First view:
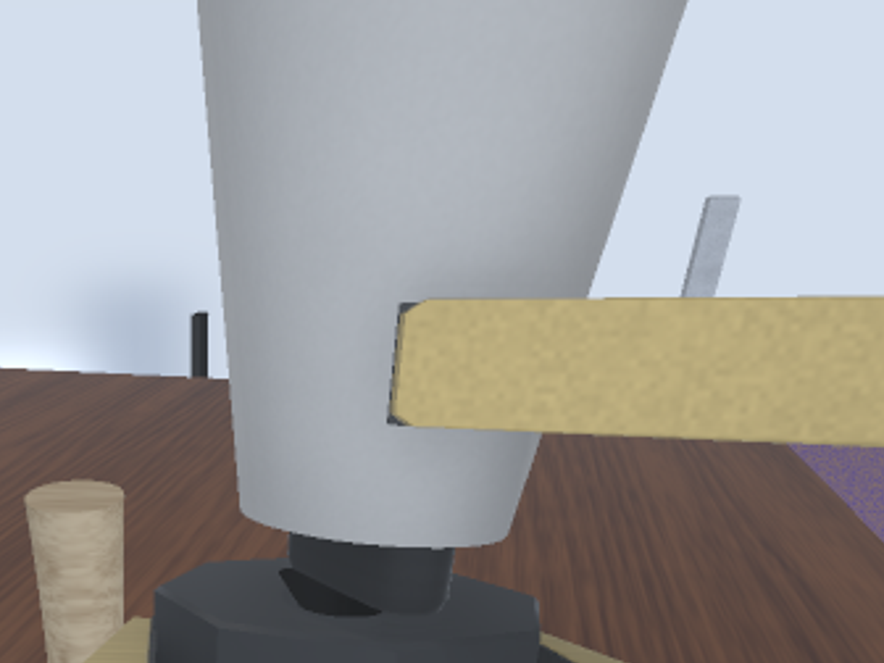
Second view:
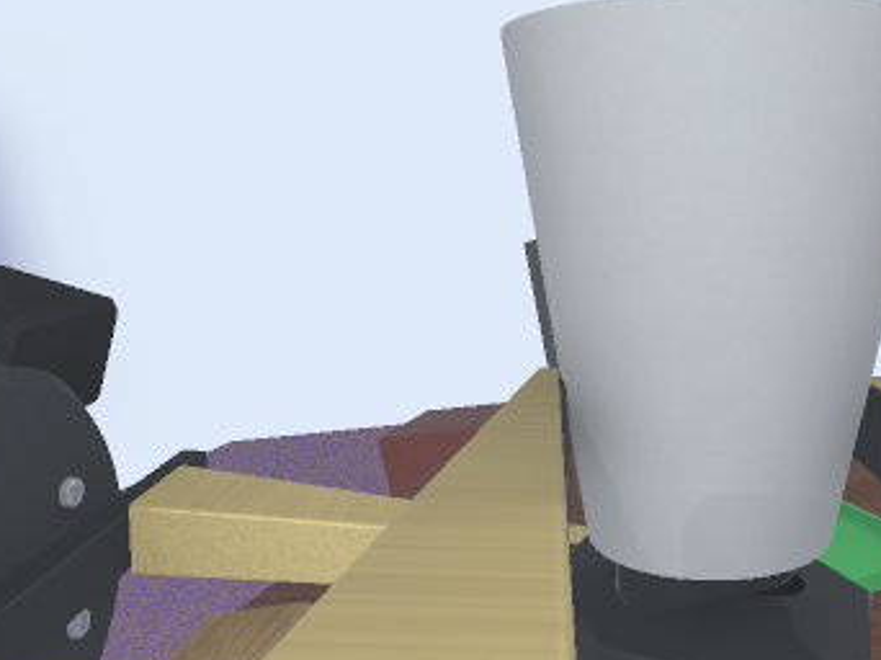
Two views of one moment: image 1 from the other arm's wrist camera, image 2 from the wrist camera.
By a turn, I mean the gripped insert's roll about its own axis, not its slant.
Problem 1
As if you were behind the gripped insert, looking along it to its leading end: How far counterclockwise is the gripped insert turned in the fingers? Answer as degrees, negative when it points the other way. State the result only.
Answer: +20
